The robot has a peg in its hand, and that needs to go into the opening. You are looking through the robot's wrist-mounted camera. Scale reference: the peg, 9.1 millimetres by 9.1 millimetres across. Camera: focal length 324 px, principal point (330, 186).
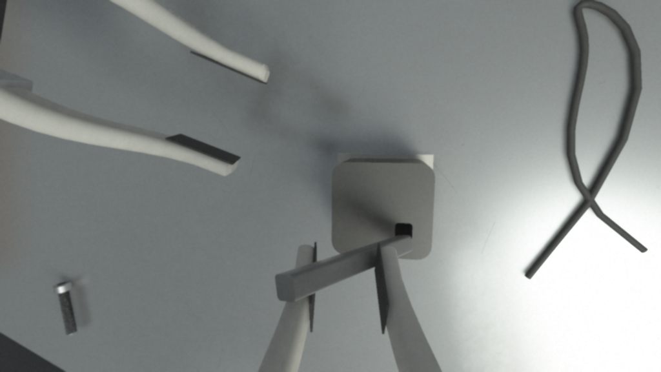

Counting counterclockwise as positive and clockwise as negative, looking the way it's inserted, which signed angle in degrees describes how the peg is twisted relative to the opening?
13°
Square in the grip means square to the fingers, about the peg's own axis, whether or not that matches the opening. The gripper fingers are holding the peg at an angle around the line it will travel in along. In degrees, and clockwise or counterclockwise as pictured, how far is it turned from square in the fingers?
12 degrees, counterclockwise
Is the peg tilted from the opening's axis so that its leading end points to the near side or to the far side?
far side
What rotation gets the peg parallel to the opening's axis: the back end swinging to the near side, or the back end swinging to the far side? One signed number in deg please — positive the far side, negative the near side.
9
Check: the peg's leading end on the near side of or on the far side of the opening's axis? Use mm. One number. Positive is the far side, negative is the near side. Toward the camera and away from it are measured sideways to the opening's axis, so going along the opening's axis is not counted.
4.5
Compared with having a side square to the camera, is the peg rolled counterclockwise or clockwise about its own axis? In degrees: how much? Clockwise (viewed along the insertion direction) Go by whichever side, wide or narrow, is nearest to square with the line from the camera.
clockwise, 16 degrees
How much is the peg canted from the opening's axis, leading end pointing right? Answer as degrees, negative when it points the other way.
28
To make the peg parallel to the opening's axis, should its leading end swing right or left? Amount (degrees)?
left, 28 degrees
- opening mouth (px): (403, 231)
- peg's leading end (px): (404, 243)
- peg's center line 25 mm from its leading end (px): (380, 252)
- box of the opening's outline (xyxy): [394, 222, 412, 240]
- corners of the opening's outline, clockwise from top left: (395, 222), (412, 223), (412, 240), (394, 239)
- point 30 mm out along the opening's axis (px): (405, 249)
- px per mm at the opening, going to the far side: 1.7
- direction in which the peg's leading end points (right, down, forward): [0.63, -0.03, 0.77]
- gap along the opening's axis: 7.9 mm
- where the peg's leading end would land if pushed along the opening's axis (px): (403, 239)
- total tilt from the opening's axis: 29 degrees
